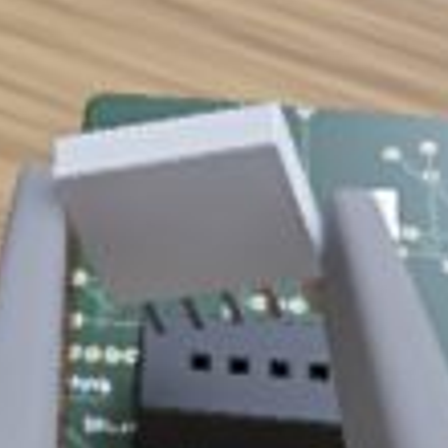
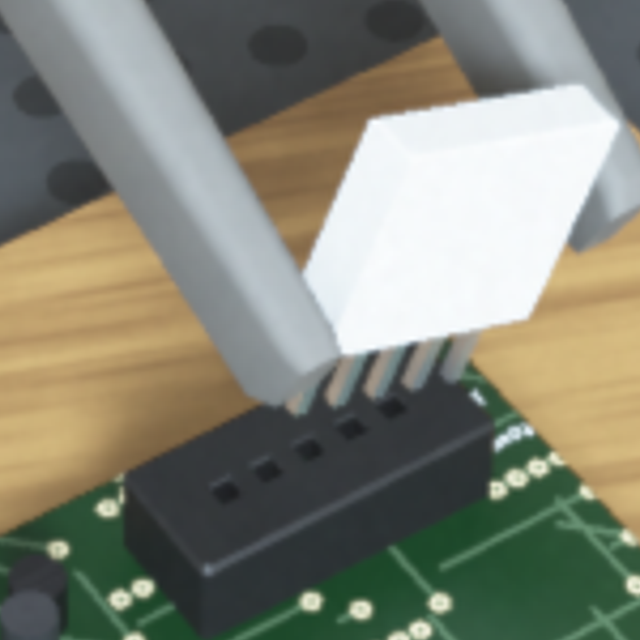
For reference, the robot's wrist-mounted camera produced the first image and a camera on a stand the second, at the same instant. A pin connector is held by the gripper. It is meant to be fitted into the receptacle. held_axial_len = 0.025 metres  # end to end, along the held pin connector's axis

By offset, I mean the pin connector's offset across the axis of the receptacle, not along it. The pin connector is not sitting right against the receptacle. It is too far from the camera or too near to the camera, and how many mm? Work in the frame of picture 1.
Too far from the camera, by 0.8 mm.
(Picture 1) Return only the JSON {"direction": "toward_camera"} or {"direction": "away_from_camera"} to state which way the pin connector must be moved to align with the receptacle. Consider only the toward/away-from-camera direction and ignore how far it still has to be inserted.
{"direction": "toward_camera"}
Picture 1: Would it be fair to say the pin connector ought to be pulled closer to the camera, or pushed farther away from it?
pulled
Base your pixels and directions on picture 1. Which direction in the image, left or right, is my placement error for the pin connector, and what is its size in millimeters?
Left, 4.4 mm
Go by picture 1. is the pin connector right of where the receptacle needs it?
no
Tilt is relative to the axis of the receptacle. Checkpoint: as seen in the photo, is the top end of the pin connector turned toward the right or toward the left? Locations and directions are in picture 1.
left
